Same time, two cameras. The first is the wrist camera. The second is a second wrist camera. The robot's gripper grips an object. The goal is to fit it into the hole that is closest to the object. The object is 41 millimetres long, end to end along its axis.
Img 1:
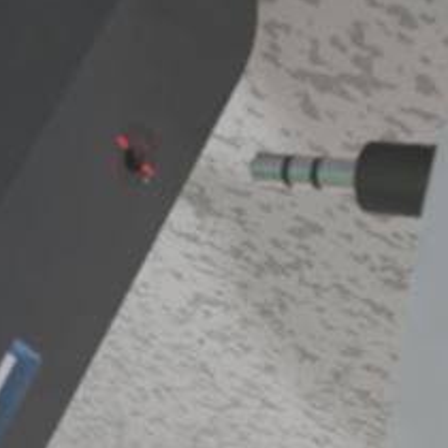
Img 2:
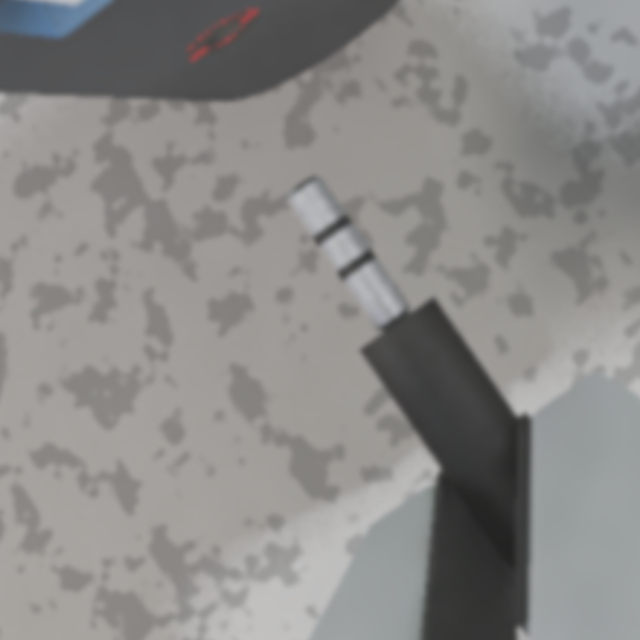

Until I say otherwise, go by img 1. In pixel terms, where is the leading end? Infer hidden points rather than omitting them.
(255, 168)
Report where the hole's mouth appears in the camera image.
(135, 156)
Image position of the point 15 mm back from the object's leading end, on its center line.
(379, 177)
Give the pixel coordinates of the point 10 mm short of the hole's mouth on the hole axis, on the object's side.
(208, 169)
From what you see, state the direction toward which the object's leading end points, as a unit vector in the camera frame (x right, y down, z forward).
[-0.93, -0.09, 0.36]
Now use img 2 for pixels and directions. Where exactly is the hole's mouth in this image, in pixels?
(223, 34)
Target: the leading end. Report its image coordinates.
(300, 184)
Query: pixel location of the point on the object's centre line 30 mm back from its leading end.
(508, 483)
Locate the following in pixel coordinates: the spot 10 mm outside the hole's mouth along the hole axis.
(287, 132)
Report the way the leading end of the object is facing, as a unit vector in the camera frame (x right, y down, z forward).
[-0.58, -0.81, 0.10]
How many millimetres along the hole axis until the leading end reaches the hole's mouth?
13.7 mm
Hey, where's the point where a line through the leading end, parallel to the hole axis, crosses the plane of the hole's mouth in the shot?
(215, 51)
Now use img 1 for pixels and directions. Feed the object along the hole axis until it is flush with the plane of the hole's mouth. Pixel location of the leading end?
(155, 149)
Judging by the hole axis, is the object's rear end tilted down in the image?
No
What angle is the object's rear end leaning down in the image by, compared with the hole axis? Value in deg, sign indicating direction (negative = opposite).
-5
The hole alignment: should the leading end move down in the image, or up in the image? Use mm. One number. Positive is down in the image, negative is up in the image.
+1.1
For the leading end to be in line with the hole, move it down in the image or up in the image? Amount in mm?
Down, 1.1 mm
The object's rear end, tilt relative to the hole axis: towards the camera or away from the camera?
Away
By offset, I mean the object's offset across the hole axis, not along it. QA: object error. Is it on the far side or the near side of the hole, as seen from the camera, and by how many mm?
Far side, 3.0 mm
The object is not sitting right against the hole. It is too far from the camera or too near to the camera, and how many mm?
Too far from the camera, by 3.0 mm.
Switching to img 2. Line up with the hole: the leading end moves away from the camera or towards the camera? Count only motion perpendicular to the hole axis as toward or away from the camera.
Towards
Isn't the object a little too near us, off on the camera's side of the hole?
No
